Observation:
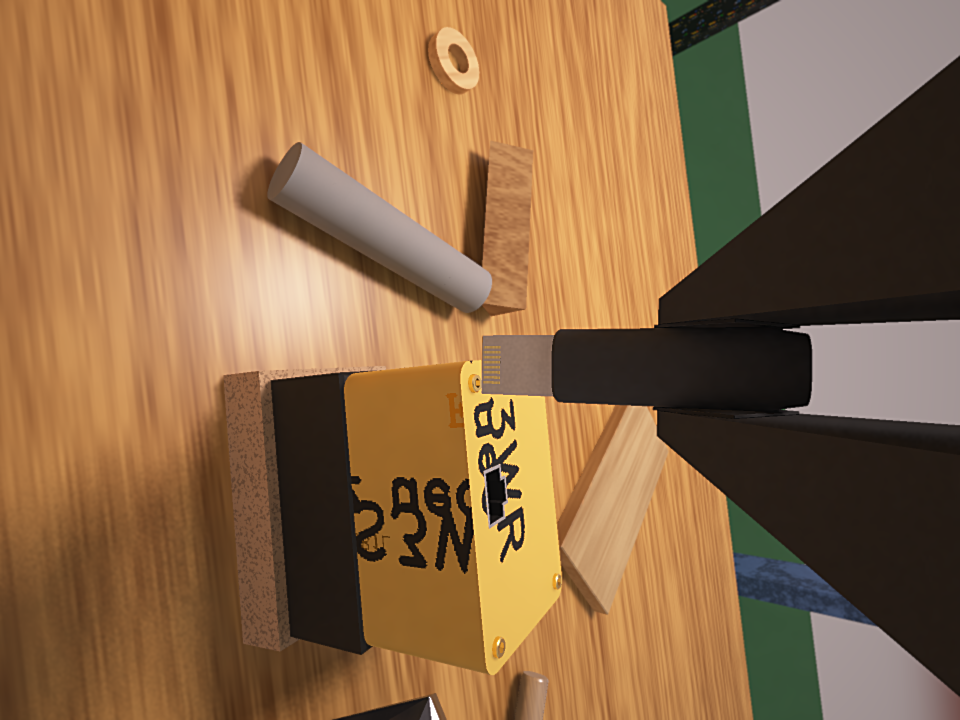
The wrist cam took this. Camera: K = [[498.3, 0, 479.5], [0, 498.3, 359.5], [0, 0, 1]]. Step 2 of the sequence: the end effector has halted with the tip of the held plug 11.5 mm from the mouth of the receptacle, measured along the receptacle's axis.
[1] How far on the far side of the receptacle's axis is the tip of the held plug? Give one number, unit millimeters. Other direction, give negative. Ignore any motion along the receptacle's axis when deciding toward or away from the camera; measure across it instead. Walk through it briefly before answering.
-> Tip at (487, 364), receptacle at (494, 495)
Gap along the axis ≈ 11.5 mm
Pushed straight in, it lands at (440, 369)
Its miss has a component of 51.4 px closer to the camera
Scale that way ≈ 2.24 px/mm
Offset = 51.4 / 2.24 = 22.9 mm
=> -22.9

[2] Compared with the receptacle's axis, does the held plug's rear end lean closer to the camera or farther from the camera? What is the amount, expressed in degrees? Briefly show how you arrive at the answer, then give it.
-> If it were straight, the held plug would be seen about 61° from end-on
It's seen about 69° from end-on
Its rear end leans 69 - 61 = 8° farther from the camera, so its tip points closer to the camera
=> farther, 8 degrees

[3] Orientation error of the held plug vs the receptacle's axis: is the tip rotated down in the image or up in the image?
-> up

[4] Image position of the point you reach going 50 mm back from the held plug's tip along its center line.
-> (766, 369)

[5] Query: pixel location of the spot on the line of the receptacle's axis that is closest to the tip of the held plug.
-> (537, 497)

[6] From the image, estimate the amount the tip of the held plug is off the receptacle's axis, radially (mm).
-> 36.9 mm

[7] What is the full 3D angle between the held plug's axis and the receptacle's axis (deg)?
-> 10 degrees
